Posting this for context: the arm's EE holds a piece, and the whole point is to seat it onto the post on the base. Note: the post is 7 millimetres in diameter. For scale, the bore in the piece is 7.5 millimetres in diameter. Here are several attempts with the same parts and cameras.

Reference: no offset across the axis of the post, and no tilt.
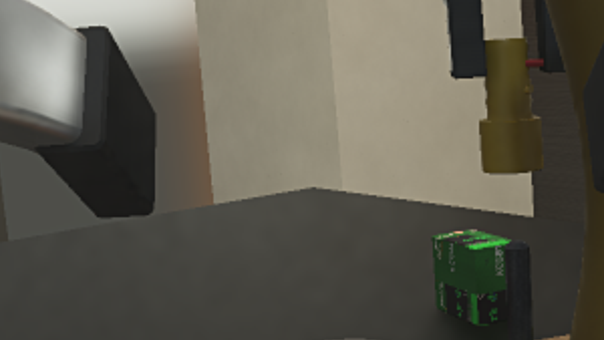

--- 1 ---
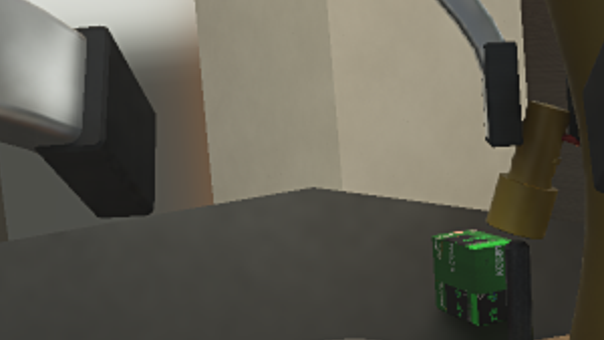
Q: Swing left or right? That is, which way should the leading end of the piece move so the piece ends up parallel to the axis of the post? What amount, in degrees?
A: right, 19.0°
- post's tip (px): (516, 241)
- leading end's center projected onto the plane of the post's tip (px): (515, 239)

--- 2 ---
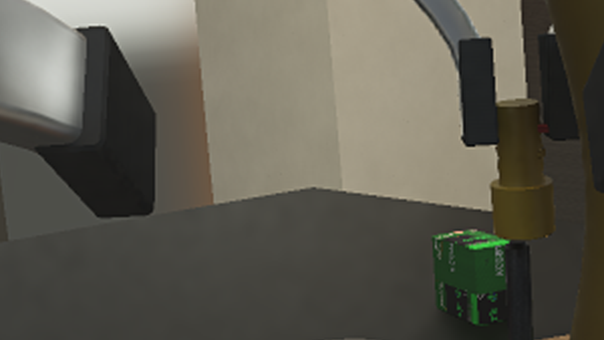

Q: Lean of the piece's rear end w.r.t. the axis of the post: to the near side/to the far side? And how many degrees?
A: near side, 5.5°

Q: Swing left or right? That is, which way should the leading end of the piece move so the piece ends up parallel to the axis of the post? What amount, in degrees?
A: left, 0.5°
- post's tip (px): (516, 241)
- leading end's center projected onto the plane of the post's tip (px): (525, 242)

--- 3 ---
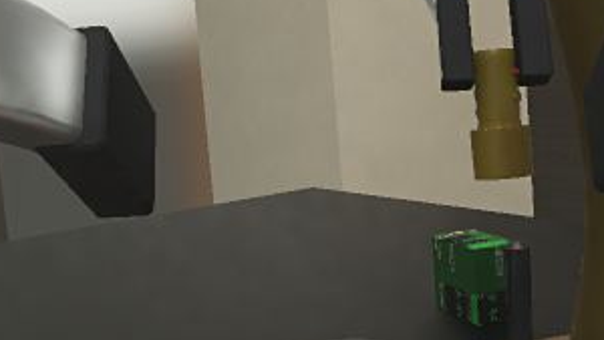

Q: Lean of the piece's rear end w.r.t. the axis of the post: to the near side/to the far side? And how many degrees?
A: far side, 4.2°

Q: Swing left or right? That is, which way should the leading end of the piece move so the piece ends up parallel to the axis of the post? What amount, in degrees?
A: left, 1.9°
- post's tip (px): (516, 241)
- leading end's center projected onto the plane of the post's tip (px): (507, 236)

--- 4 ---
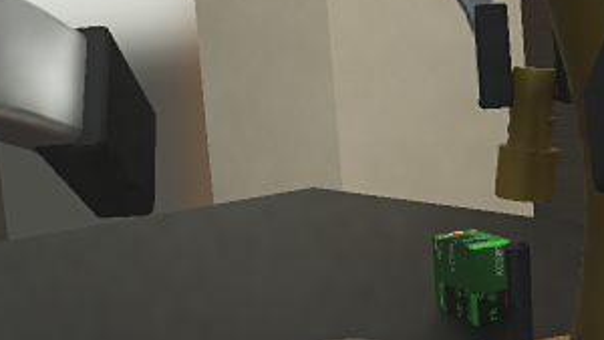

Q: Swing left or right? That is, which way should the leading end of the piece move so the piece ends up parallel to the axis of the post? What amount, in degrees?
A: right, 7.9°
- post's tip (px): (516, 241)
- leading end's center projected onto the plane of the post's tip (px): (526, 238)

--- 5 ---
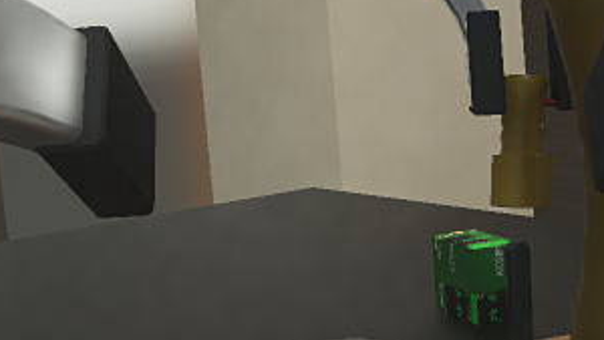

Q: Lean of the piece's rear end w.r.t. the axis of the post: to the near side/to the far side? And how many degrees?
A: far side, 6.5°

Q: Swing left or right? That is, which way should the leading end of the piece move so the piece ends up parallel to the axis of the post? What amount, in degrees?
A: right, 5.1°
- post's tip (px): (516, 241)
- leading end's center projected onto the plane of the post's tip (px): (522, 241)
